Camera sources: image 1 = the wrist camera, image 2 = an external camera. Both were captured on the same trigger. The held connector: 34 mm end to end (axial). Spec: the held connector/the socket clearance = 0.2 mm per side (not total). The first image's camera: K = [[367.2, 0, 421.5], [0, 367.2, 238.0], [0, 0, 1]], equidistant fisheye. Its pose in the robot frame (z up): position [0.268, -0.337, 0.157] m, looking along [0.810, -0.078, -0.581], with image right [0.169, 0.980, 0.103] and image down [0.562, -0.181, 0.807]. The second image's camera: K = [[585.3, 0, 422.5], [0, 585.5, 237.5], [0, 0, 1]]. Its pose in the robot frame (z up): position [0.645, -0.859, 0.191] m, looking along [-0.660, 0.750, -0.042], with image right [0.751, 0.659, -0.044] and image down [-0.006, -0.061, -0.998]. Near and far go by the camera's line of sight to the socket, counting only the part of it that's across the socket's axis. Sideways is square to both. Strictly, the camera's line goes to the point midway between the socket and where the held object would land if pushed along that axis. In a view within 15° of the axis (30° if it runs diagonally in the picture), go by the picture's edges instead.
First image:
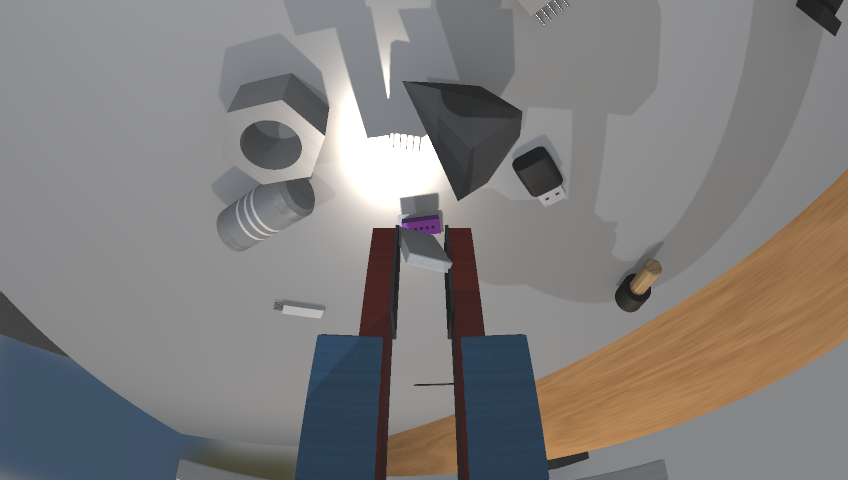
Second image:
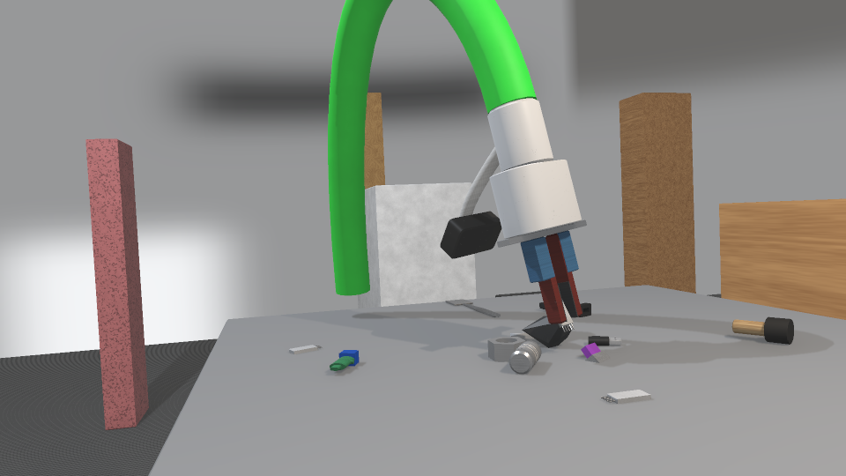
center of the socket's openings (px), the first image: [421, 228]
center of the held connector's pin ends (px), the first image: [412, 230]
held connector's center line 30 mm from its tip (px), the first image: [427, 259]
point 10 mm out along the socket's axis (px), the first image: [422, 233]
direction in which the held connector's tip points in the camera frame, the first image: [-0.18, -0.31, 0.93]
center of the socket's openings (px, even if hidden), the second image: [587, 346]
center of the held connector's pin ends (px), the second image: [569, 330]
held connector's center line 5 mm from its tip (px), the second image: [567, 326]
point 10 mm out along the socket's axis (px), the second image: [581, 337]
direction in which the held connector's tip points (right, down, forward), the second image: [0.32, 0.82, -0.47]
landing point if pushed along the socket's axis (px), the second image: [582, 349]
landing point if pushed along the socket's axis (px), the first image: [412, 219]
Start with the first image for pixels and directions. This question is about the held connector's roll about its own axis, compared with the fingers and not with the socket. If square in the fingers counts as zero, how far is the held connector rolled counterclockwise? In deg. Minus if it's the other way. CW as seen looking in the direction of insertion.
-18
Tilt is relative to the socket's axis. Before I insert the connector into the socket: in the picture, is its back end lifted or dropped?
Dropped
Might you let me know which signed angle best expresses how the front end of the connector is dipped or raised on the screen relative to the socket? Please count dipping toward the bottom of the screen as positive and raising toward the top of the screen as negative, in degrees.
-5°
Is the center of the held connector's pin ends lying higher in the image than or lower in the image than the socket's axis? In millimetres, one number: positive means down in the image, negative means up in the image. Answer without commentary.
-3.9
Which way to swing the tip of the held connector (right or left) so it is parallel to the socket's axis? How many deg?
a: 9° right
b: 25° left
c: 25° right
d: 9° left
a
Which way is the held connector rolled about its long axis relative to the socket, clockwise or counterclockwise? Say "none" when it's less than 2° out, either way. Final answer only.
clockwise
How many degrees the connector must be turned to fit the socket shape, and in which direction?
25° counterclockwise
